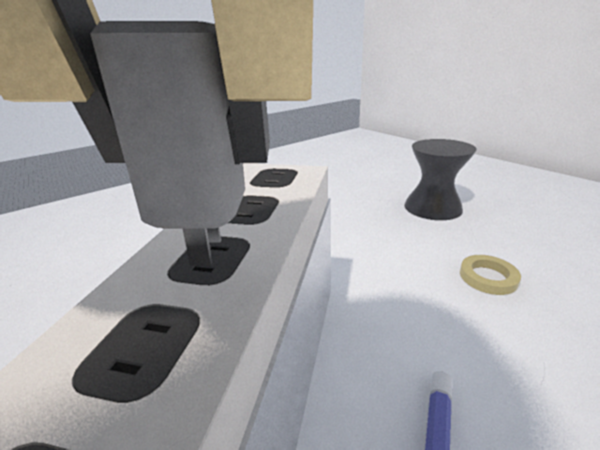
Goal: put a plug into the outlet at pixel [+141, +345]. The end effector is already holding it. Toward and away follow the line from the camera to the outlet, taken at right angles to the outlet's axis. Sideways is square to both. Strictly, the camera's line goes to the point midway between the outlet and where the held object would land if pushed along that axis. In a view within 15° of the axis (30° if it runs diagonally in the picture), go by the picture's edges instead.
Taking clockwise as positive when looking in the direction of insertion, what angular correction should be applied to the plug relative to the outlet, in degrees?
13°

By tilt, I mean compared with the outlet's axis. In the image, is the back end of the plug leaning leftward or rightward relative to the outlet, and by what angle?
Rightward, 2°

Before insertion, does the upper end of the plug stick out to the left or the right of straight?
right

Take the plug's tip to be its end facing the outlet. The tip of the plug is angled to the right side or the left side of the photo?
It is angled to the left side.

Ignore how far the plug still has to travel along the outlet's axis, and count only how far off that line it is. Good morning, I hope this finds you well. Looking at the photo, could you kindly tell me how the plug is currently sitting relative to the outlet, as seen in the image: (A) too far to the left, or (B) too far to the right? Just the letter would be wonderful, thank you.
B

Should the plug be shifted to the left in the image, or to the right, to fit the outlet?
It should be shifted to the left.

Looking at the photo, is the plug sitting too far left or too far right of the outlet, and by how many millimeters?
Too far right, 23 mm

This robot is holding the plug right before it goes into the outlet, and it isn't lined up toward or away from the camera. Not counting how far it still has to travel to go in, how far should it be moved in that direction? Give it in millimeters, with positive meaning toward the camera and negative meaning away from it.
+20 mm
